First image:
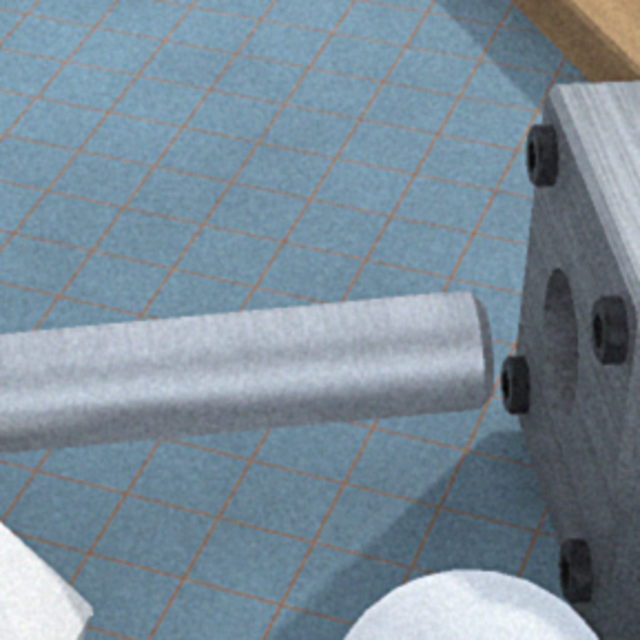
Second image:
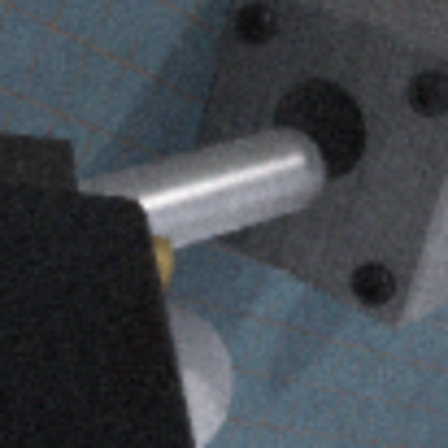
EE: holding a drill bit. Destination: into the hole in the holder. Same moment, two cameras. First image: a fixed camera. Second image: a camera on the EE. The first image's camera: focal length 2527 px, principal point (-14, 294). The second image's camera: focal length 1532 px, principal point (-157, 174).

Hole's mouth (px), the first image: (560, 344)
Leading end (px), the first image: (485, 349)
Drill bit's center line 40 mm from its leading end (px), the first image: (46, 389)
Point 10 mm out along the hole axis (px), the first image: (451, 348)
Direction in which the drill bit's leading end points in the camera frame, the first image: [0.99, -0.09, -0.04]
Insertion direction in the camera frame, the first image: [1.00, -0.03, 0.00]
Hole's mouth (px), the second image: (318, 129)
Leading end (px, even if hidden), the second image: (294, 167)
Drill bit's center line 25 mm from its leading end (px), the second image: (167, 204)
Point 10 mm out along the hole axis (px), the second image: (276, 144)
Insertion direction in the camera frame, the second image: [0.74, -0.22, 0.63]
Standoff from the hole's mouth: 7.6 mm
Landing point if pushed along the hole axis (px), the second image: (325, 155)
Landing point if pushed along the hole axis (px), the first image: (569, 346)

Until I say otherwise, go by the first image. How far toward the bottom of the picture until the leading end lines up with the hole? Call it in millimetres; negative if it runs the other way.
-0.2

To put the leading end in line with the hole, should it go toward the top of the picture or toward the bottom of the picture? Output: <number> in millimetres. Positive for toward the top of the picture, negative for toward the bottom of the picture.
0.2

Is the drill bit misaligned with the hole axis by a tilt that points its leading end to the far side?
No

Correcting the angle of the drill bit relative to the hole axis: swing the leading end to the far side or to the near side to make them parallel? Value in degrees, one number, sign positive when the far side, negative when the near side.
3

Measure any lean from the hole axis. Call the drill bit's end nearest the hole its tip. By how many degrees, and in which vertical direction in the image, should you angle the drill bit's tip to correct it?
3° down

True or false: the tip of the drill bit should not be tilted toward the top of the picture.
True

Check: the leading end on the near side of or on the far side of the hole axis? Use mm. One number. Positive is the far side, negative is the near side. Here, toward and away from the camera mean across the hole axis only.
-3.6

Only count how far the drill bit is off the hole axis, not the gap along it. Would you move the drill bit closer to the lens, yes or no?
No

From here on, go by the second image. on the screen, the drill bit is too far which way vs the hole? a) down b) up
a
